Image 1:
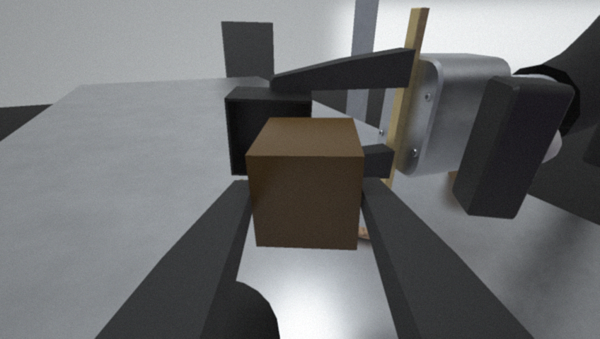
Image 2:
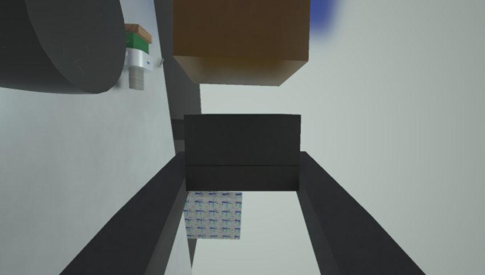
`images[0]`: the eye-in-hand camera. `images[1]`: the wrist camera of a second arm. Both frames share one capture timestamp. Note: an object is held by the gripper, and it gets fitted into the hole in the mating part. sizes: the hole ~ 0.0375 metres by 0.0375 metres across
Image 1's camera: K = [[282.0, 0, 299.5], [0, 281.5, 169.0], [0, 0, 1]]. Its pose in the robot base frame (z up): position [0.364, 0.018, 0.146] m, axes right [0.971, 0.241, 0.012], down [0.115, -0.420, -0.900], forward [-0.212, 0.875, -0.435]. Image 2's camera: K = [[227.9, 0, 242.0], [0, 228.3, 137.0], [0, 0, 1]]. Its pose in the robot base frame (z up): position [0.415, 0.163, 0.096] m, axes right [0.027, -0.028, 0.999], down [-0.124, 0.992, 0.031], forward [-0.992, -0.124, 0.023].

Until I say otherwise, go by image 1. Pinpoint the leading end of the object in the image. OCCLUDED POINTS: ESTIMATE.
(311, 155)
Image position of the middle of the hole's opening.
(269, 140)
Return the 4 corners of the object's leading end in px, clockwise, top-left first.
(269, 117), (353, 117), (348, 190), (275, 188)
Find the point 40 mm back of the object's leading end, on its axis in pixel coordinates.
(305, 205)
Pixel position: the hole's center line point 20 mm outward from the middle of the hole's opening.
(264, 158)
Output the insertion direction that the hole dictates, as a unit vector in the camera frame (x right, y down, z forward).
[0.01, -0.47, 0.89]
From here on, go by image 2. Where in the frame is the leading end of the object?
(238, 74)
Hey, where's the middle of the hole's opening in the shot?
(242, 114)
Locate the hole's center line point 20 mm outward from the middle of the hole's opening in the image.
(242, 66)
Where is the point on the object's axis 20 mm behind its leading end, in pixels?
(240, 13)
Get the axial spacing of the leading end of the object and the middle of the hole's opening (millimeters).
13.2 mm
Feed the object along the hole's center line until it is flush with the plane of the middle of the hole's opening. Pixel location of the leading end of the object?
(239, 114)
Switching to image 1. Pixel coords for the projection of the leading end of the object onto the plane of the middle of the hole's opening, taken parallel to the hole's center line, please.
(310, 144)
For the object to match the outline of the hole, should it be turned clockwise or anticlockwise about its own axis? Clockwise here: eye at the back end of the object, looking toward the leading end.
Clockwise
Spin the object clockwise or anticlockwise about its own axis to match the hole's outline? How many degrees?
Clockwise, 3.4°
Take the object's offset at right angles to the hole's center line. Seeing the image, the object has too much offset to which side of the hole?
The right
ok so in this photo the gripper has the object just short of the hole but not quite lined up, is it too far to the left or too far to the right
too far to the right
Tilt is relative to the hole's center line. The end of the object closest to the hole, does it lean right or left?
It leans right.
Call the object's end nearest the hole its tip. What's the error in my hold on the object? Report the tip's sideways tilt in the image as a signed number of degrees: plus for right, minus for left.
4.5°
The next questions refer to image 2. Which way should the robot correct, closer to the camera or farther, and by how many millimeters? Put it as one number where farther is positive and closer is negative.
+20.2 mm
